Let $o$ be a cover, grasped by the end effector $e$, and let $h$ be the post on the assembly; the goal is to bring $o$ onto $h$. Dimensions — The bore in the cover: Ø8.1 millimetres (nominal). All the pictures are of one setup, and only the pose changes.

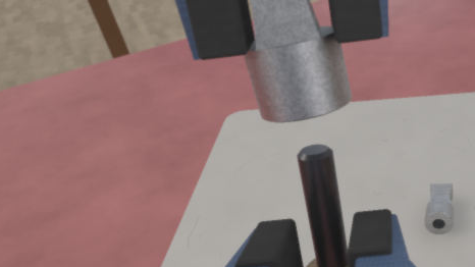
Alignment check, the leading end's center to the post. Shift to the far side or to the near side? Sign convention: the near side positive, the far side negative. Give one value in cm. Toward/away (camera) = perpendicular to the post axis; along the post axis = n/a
-0.1
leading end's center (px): (307, 107)
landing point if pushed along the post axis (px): (314, 151)

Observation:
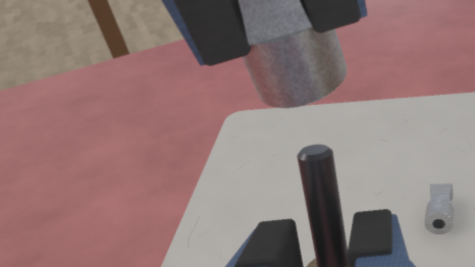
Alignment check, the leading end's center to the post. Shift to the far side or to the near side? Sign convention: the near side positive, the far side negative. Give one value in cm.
0.1
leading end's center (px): (303, 81)
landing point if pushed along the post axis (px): (314, 147)

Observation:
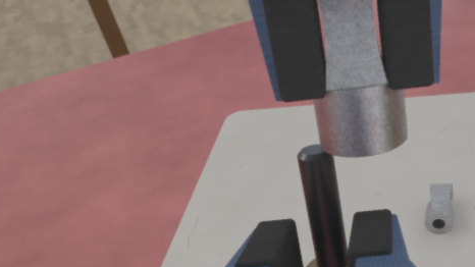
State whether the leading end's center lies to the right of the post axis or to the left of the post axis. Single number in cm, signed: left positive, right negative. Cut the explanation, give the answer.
-1.0
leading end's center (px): (364, 140)
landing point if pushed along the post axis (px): (364, 143)

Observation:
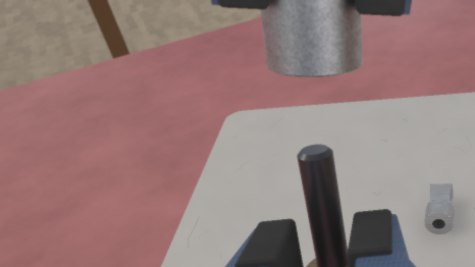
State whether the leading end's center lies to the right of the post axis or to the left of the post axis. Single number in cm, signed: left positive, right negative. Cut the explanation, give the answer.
-0.3
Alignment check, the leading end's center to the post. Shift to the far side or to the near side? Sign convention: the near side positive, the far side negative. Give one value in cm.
-0.1
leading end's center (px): (314, 66)
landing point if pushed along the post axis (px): (327, 148)

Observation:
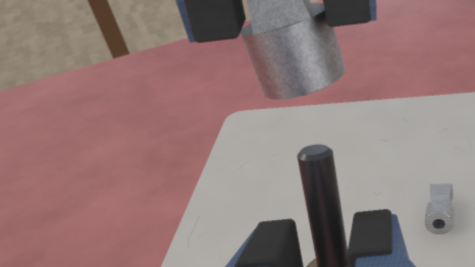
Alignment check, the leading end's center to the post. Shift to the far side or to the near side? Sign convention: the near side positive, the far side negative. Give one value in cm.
1.0
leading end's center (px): (305, 82)
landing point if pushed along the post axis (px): (313, 132)

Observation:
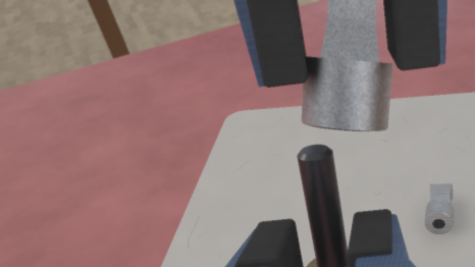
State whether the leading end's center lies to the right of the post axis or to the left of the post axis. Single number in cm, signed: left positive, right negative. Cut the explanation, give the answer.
-0.7
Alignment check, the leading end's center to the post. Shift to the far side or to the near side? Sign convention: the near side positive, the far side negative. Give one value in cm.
0.4
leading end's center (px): (344, 125)
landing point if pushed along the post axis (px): (346, 138)

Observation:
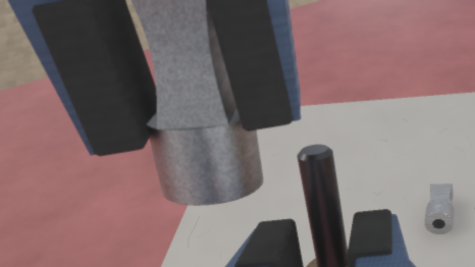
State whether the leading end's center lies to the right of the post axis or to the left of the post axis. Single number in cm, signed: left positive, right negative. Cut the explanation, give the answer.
2.0
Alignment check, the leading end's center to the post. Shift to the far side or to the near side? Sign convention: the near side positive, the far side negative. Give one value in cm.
-1.2
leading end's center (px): (213, 186)
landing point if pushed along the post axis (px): (215, 191)

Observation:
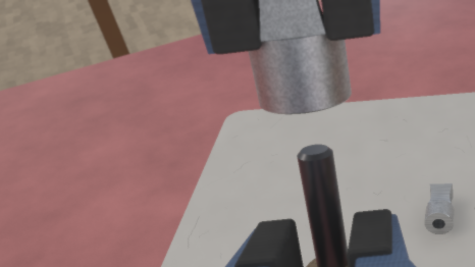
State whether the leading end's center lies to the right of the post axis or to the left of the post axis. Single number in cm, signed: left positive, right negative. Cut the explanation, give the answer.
0.0
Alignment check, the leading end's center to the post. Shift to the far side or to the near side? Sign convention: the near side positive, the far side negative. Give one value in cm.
0.0
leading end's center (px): (305, 99)
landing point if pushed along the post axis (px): (314, 149)
